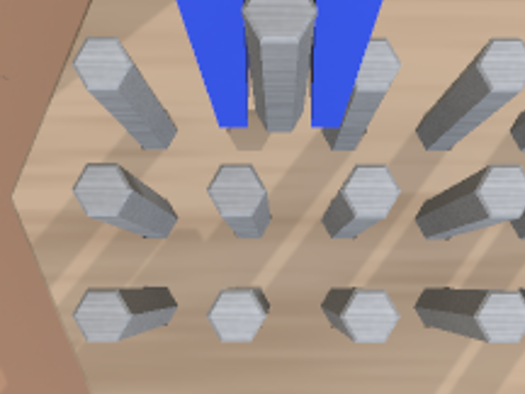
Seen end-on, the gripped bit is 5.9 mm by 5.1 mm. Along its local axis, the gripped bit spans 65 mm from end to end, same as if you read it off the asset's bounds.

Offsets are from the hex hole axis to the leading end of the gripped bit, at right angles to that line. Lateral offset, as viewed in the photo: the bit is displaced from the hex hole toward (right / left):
Right

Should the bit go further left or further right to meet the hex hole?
left
